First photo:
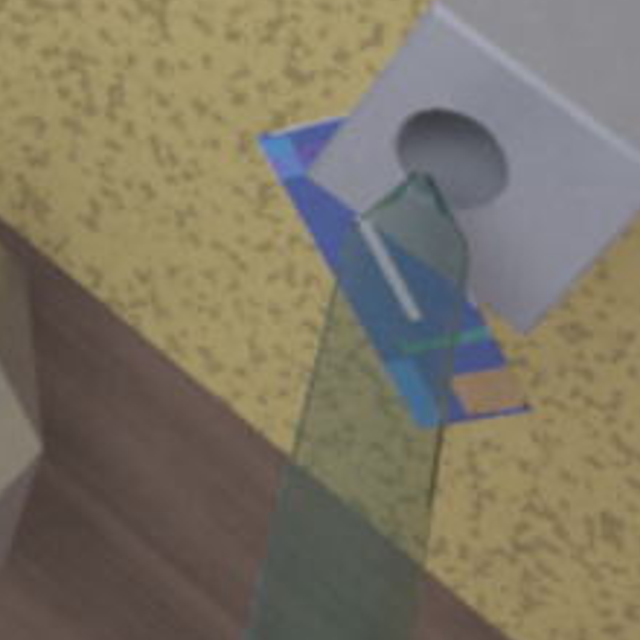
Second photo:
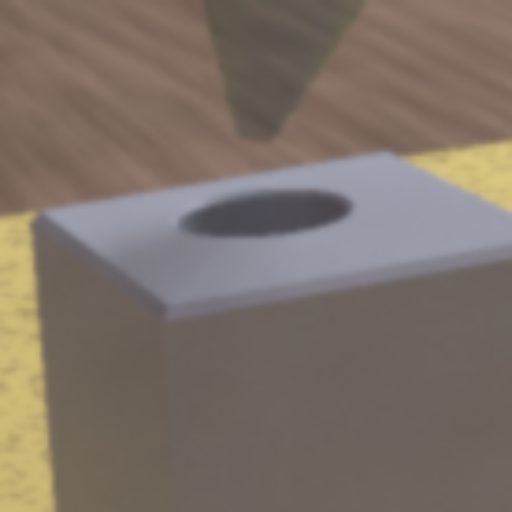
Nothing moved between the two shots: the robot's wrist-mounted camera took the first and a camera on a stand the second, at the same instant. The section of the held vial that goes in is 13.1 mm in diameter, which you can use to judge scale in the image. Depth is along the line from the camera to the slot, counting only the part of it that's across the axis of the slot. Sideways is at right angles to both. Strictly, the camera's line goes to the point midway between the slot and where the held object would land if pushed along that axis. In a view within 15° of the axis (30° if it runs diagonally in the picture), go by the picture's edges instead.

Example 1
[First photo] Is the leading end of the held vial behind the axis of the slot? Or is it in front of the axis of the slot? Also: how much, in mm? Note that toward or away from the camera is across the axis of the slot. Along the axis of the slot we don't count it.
0 mm
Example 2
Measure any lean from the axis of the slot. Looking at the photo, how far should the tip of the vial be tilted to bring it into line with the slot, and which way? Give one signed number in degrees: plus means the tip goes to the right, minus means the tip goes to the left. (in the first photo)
14°
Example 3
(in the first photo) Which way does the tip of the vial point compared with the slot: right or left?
Left
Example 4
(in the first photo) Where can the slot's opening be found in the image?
(449, 162)
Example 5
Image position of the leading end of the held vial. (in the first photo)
(420, 183)
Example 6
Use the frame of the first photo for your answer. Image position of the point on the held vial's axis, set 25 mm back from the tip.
(388, 347)
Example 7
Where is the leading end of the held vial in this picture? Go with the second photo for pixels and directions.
(255, 134)
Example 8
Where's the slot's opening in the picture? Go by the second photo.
(262, 212)
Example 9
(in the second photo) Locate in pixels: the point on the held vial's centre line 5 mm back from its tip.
(266, 72)
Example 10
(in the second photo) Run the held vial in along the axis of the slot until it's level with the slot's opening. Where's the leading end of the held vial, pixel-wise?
(258, 207)
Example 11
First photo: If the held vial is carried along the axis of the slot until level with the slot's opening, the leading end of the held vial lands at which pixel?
(439, 152)
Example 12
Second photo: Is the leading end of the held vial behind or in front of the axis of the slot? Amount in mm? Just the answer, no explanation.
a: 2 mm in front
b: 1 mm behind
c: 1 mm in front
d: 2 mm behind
d
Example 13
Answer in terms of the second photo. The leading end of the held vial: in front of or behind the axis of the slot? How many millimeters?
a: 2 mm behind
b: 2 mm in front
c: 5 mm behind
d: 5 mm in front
a
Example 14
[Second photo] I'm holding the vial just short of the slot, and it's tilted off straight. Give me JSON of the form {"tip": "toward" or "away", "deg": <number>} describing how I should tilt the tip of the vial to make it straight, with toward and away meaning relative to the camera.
{"tip": "toward", "deg": 9}
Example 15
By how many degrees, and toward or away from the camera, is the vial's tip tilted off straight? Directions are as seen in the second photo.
9 degrees, away from the camera.
